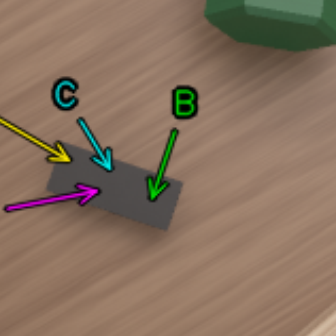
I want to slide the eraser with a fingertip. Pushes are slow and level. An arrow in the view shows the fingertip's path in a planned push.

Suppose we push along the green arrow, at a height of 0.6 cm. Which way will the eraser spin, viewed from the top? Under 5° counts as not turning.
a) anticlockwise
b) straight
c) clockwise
c
